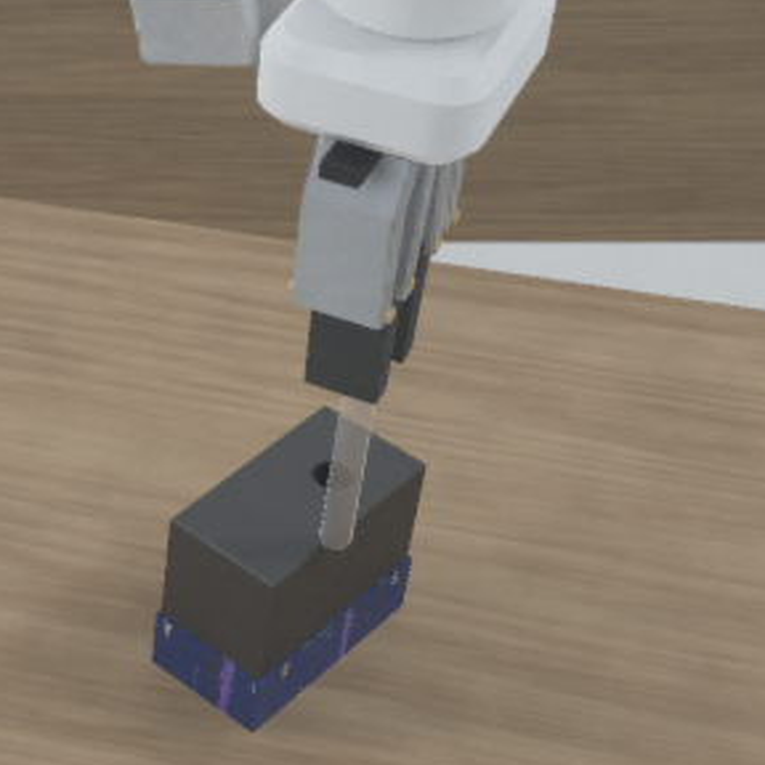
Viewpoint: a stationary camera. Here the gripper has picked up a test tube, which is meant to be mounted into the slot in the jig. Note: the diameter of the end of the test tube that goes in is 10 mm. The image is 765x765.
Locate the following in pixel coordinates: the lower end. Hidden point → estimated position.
x=335, y=539
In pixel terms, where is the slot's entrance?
x=333, y=473
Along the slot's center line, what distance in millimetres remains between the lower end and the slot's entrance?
2.2 mm
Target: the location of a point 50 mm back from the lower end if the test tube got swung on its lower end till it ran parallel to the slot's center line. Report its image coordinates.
x=355, y=422
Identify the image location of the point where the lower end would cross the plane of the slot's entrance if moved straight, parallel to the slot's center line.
x=334, y=544
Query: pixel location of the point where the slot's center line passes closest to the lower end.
x=334, y=468
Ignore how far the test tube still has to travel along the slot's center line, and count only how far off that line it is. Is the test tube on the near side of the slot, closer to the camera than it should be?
Yes
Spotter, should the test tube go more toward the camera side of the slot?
No
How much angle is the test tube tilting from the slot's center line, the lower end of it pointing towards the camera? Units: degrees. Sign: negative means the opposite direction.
0
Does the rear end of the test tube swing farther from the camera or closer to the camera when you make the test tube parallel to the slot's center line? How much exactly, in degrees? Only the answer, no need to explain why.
0 degrees
